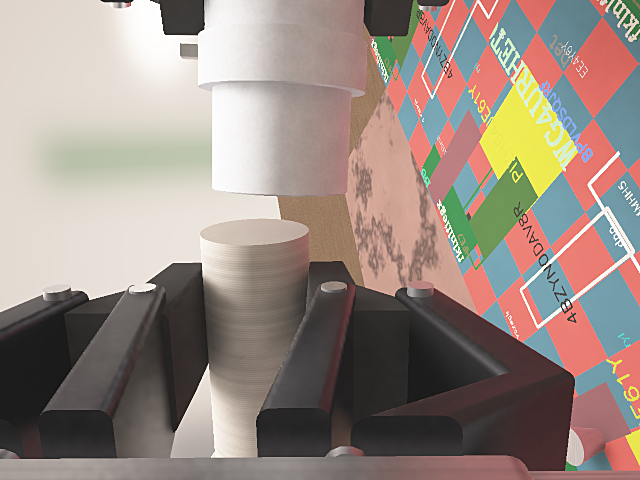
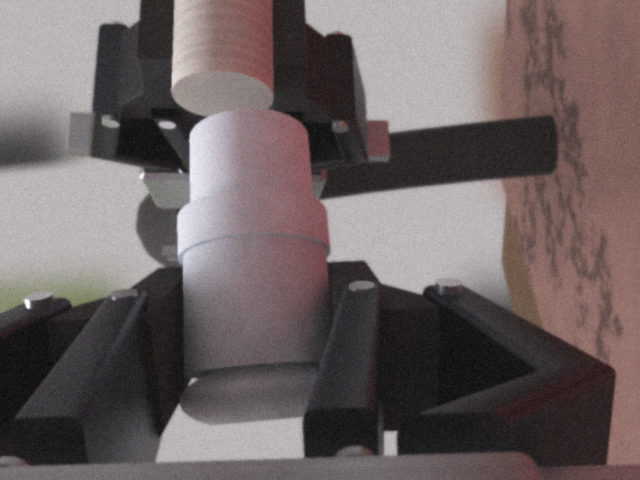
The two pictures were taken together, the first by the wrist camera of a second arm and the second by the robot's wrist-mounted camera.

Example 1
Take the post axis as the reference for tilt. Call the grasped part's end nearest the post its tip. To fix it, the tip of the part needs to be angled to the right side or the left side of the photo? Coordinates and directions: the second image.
It needs to be angled to the right side.
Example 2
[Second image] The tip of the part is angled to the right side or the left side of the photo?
It is angled to the left side.
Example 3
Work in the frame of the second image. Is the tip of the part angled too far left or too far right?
Too far left
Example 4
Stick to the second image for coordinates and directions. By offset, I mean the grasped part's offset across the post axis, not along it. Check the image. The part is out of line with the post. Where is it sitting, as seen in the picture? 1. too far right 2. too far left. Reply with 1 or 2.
1
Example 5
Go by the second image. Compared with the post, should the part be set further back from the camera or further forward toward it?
Further forward
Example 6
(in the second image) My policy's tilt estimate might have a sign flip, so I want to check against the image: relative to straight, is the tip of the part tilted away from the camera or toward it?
The tip is tilted away from the camera.
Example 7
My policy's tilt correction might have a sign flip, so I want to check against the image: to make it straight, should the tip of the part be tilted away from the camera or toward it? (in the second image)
The tip should be tilted toward the camera.
